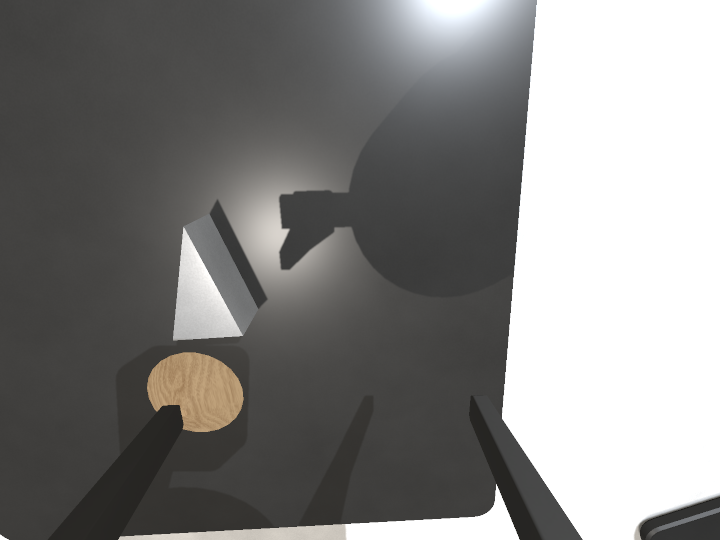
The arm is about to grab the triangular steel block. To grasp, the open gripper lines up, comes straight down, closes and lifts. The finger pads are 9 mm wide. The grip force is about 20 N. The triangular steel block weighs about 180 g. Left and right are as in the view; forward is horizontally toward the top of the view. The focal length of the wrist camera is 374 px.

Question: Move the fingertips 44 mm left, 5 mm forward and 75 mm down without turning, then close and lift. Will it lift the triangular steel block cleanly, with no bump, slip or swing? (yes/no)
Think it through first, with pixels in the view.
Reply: Open fingertips: (154, 297) and (330, 292)
Their height above the table: 13 mm
Way in: clear.
The fingers overlap it by 15 mm from their tips.
Width at the pads: 26 mm
Once gripped, the pads press on it about 15° from head-on.
Weight: about 180 g
Center of mass: (212, 291), 3 mm horizontally from the middle of where it's gripped
The pads can hold that.
Answer: yes

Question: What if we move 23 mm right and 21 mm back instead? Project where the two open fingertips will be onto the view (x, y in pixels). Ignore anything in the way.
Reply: (266, 471) and (536, 462)

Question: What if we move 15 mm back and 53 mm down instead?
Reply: (240, 358) and (430, 352)

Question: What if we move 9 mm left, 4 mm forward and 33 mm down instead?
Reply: (194, 344) and (420, 337)

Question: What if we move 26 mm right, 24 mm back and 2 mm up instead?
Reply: (276, 482) and (546, 473)

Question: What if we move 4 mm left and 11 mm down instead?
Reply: (185, 390) and (447, 382)
